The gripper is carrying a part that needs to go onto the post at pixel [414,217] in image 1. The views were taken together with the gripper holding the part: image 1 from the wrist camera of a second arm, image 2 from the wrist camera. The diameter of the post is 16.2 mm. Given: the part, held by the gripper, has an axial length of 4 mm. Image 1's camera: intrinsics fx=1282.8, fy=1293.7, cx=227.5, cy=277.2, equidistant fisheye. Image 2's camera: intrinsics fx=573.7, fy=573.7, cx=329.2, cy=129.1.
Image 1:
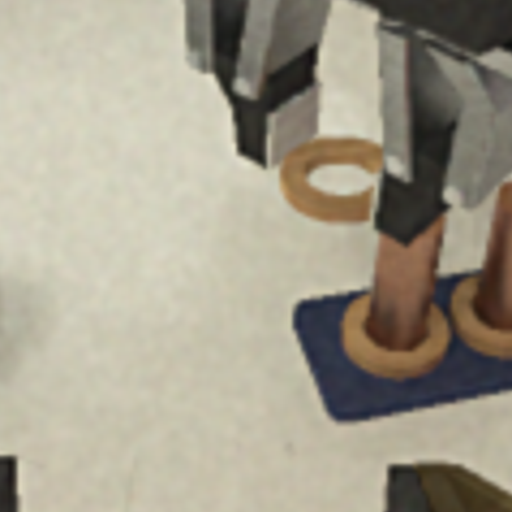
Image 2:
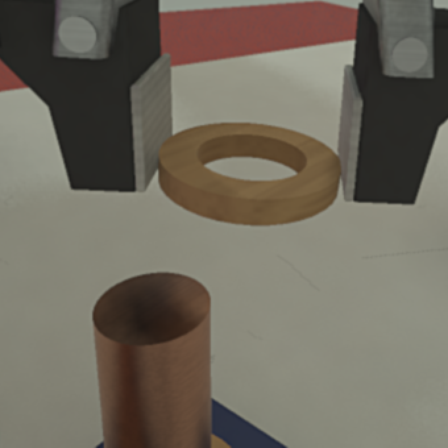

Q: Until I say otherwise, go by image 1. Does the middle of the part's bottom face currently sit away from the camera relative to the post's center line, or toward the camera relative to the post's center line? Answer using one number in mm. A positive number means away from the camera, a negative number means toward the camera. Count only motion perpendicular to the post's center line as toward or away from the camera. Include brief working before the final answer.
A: Image 1: lower end at [341, 186], post at [414, 217]
Image 2: lower end at [250, 180], post at [153, 305]
Let g be the gap along the axis, d the offset away from image 1's camera, and s the offset to the right in image 1
s ≈ -18.5 mm
In image 1 it looks 4.4 mm out along the axis: 0.76 g + 0.65 d + 0.02 s = 4.4
In image 2 it looks 17.5 mm out along the axis: 0.79 g - 0.59 d - 0.16 s = 17.5
Solving: g = 12.8 mm, d = -7.6 mm
Answer: -7.6

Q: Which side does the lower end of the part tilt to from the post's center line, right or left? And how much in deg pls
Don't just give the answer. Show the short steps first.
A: Lower end at [341, 186]
10 mm back along its center line: [342, 151]
If it were straight, that would be at [344, 153]
The difference has a component of 2.3 px left
At about 4.32 px/mm, that's 2.3 / 4.32 = 0.5 mm
Its top leans asin(0.5 / 10) = 3° that way, so its lower end points right
Answer: Right, 3 degrees

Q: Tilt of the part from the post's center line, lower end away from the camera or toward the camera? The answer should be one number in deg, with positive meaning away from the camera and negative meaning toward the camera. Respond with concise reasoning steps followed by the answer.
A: Lower end at [341, 186]
10 mm back along its center line: [342, 151]
If it were straight, that would be at [344, 153]
The difference has a component of 1.0 px away from the camera
At about 2.7 px/mm, that's 1.0 / 2.7 = 0.4 mm
Its top leans asin(0.4 / 10) = 2° that way, so its lower end points toward the camera
Answer: -2
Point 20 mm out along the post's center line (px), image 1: [423, 153]
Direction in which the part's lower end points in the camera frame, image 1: [0.02, 0.75, 0.66]
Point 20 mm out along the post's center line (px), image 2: [147, 179]
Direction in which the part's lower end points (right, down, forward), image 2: [-0.14, 0.93, 0.35]
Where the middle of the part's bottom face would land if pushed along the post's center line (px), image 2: [248, 248]
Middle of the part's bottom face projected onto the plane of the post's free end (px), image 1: [336, 227]

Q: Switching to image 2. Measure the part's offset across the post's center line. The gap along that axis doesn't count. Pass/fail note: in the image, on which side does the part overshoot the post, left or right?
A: Right

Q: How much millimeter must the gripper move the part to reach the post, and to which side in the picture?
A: 14.5 mm to the left

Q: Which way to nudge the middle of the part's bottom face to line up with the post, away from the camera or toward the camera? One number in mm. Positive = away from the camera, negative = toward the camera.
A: -13.6
